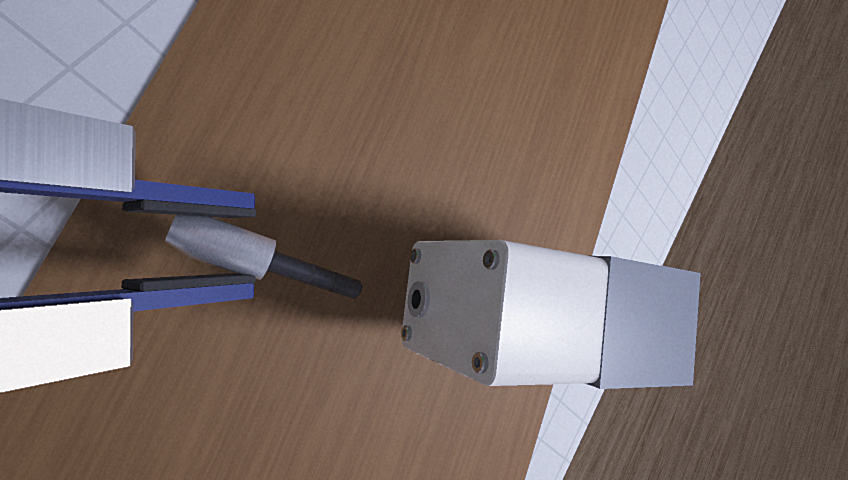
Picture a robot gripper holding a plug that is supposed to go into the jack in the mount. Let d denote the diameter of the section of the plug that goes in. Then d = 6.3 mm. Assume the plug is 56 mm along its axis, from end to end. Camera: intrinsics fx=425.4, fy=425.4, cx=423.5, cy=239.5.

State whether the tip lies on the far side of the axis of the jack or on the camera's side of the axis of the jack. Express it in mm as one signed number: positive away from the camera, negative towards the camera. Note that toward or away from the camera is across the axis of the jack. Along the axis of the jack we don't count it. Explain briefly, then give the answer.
Tip at (359, 290), jack at (416, 299)
Gap along the axis ≈ 19.7 mm
Pushed straight in, it lands at (412, 295)
Its miss has a component of 3.8 px away from the camera
Scale that way ≈ 1.39 px/mm
Offset = 3.8 / 1.39 = 2.7 mm
So: 2.7
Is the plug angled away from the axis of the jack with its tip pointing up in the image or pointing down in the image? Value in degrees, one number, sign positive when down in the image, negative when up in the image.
12
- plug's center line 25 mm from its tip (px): (284, 265)
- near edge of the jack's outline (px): (420, 299)
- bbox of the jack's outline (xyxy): [411, 289, 421, 309]
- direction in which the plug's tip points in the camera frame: [0.82, 0.35, 0.45]
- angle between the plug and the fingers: 33°
